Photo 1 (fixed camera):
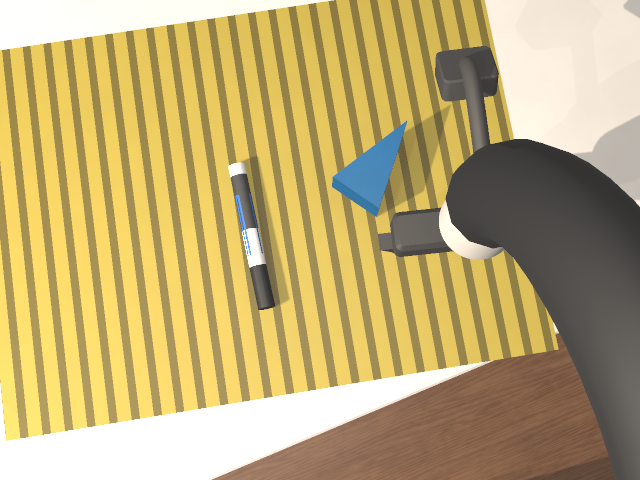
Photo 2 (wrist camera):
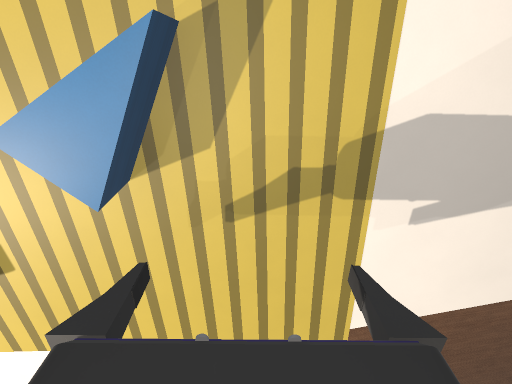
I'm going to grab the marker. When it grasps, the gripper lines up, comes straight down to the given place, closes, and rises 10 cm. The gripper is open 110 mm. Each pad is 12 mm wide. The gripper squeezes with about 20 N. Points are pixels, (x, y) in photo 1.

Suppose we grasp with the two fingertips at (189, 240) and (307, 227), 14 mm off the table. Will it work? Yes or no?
No
